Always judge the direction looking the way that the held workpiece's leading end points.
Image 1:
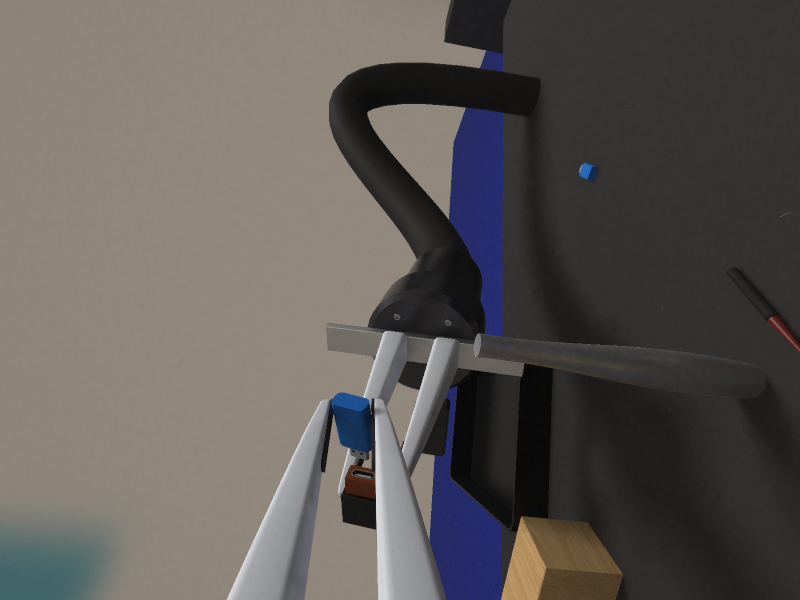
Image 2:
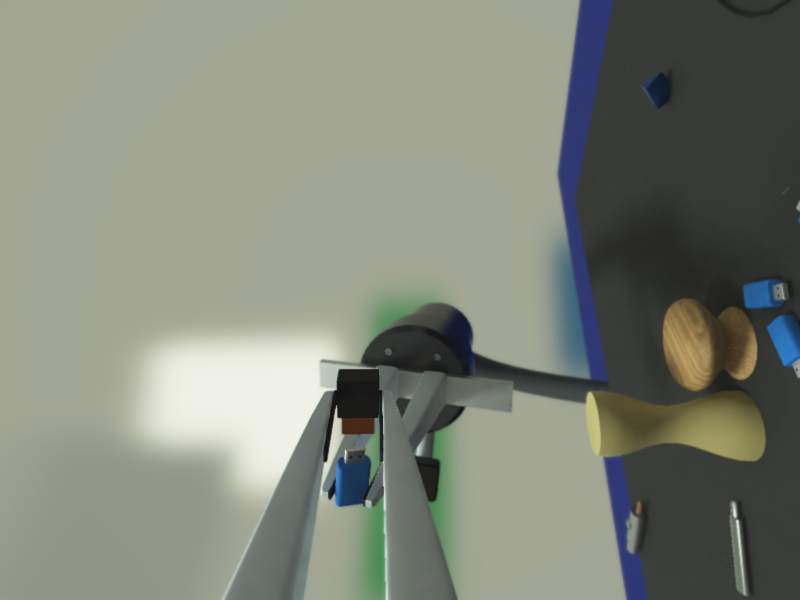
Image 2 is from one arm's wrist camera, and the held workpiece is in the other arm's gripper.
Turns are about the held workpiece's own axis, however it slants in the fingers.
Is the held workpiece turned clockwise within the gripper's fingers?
yes
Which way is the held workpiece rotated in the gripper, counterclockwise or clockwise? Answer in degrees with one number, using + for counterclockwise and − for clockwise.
-28
